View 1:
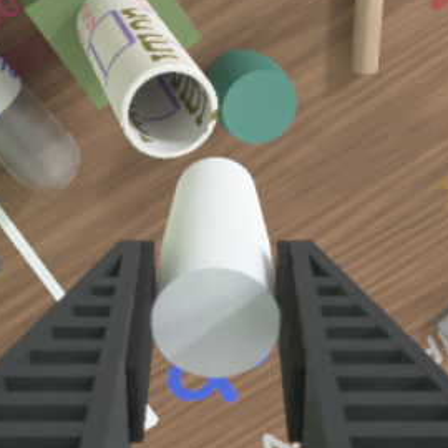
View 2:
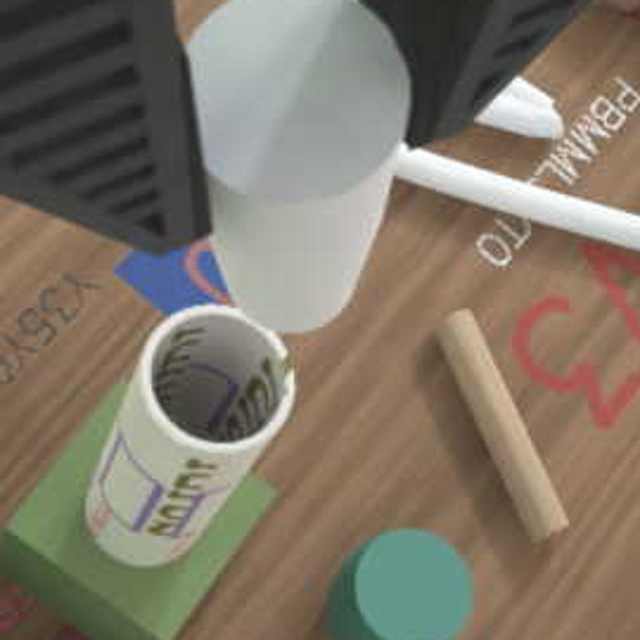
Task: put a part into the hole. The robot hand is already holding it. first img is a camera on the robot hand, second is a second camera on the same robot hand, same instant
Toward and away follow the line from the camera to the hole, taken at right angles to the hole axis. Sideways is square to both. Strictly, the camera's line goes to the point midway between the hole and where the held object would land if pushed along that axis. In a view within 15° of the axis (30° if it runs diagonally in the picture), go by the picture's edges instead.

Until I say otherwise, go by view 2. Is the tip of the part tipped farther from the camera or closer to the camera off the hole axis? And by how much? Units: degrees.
farther, 11°

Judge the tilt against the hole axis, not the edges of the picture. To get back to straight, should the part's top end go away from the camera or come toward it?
Away

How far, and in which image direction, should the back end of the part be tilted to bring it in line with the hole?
9° to the right

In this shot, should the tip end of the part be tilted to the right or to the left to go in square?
It should be tilted to the left.

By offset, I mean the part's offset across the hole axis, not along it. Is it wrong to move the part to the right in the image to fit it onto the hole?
Yes

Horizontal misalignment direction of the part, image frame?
right

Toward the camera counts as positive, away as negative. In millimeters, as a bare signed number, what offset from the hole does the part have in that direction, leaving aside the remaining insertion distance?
1

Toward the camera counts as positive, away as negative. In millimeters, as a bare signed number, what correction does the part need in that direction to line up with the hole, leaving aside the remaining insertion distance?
-1

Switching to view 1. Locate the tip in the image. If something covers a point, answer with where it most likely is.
[215, 193]

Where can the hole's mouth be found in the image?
[170, 112]

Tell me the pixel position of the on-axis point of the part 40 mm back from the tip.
[215, 323]

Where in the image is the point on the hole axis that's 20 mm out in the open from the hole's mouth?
[193, 150]

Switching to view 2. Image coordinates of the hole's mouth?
[218, 377]

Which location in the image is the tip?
[290, 269]

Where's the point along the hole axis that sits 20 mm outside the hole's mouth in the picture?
[252, 317]

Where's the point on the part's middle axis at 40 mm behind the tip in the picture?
[292, 93]

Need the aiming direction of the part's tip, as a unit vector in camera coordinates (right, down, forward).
[0.00, 0.16, 0.99]

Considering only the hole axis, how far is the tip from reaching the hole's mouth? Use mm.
36 mm

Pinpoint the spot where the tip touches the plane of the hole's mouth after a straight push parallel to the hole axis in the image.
[222, 387]

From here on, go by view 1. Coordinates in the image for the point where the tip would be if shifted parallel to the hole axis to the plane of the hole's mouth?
[170, 119]

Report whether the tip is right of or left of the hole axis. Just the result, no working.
left

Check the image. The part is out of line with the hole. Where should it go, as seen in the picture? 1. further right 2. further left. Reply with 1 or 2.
1
